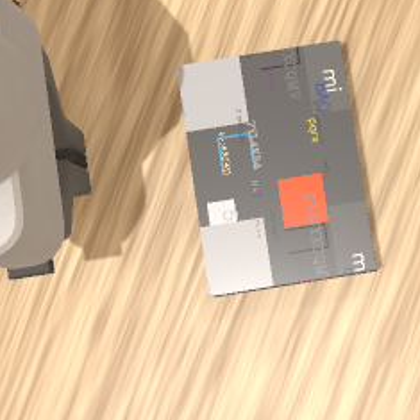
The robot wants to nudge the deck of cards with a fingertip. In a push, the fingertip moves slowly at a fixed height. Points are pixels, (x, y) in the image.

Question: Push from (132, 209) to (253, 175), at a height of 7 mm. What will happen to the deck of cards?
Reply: It slides along with almost no turn.
